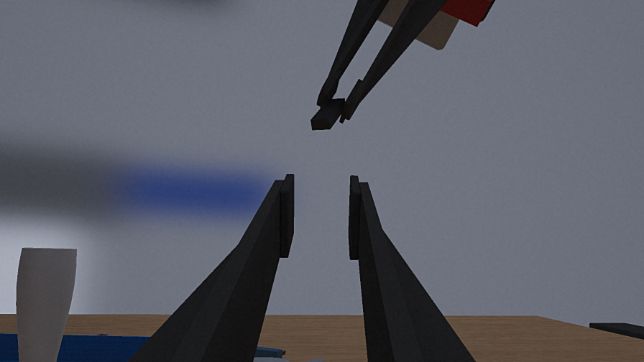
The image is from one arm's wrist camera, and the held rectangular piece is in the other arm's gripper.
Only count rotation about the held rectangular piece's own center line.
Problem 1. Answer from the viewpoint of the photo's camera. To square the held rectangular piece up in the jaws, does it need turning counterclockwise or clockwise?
Clockwise
